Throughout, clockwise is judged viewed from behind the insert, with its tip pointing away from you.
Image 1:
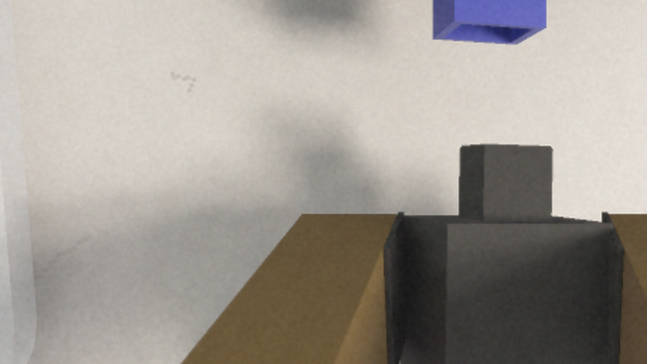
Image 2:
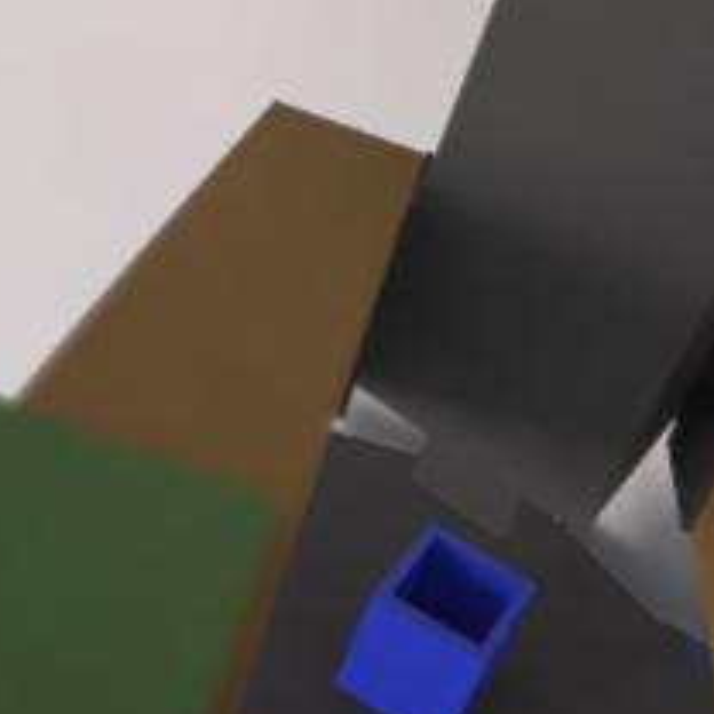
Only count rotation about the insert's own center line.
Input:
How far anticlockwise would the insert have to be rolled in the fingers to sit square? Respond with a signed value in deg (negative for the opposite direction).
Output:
22

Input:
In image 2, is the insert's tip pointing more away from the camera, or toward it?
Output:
Away
